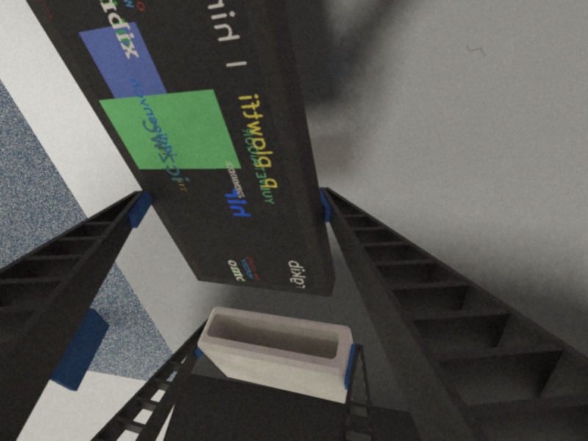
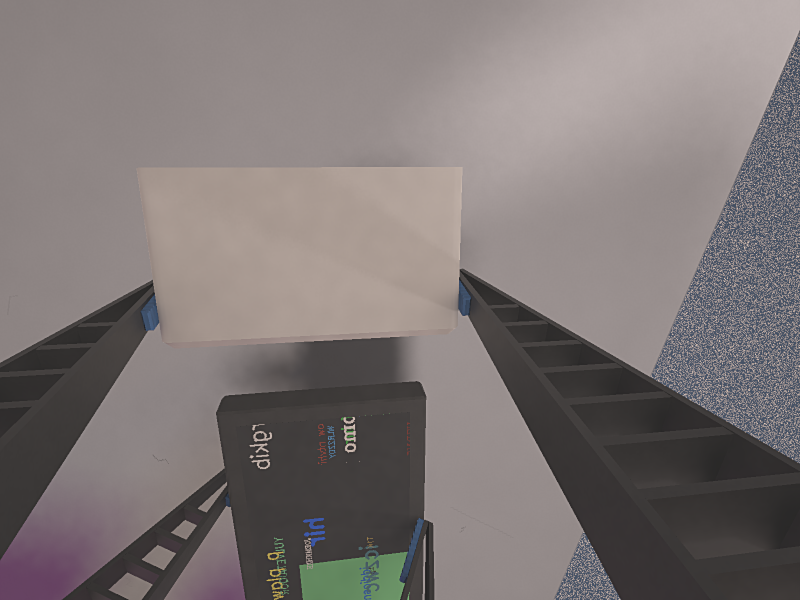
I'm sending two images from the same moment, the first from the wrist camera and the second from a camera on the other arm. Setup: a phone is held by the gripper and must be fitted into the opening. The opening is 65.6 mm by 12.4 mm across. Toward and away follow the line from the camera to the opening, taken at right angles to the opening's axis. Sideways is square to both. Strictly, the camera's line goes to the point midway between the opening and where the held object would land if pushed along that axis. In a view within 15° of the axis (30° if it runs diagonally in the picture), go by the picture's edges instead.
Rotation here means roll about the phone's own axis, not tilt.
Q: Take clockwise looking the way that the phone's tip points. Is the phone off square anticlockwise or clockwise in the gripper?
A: clockwise
